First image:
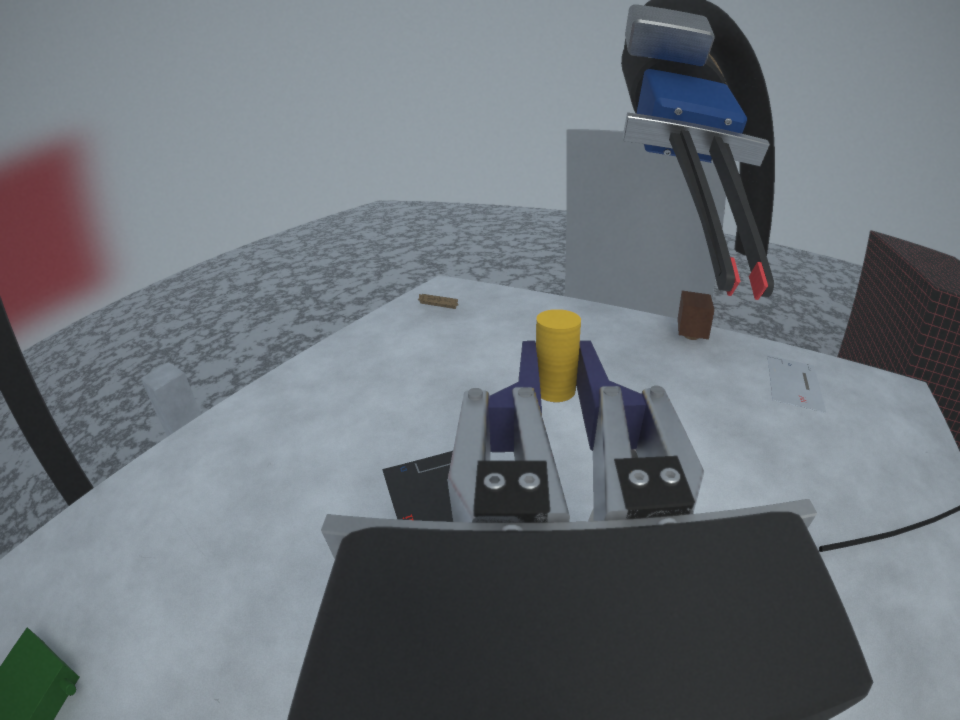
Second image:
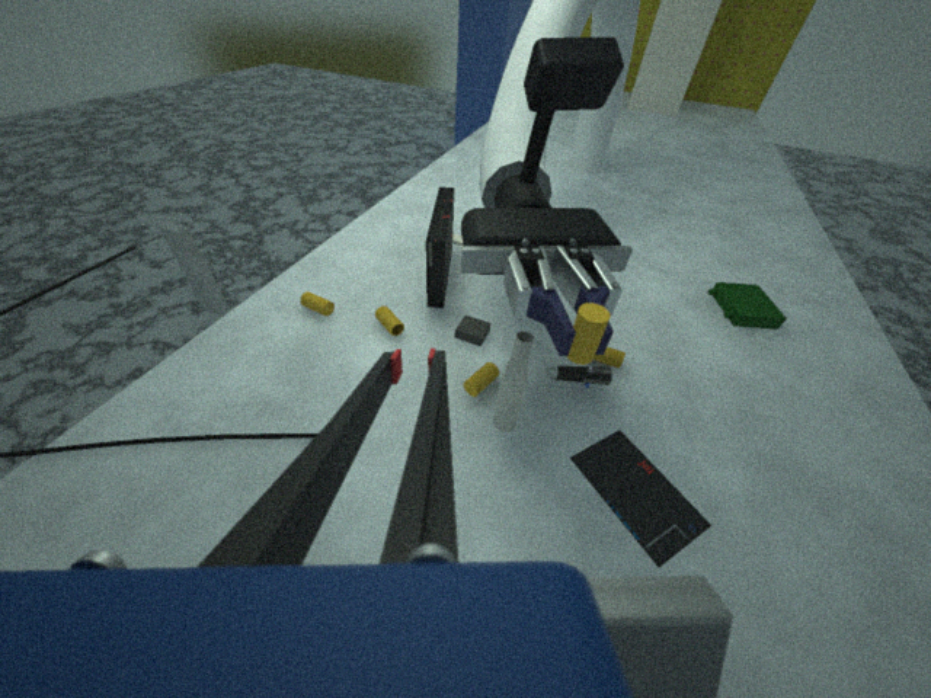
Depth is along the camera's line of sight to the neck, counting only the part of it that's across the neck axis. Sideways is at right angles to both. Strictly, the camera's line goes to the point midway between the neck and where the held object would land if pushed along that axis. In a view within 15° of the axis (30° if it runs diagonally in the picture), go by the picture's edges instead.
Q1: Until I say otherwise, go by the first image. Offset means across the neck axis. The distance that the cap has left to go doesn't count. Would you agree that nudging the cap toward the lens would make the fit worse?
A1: No
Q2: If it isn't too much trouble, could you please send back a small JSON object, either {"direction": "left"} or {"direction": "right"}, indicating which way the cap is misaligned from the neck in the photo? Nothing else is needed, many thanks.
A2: {"direction": "left"}
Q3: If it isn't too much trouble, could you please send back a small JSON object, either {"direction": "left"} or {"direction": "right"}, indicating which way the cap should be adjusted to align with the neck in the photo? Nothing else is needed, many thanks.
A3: {"direction": "right"}
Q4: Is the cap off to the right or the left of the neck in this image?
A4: The left
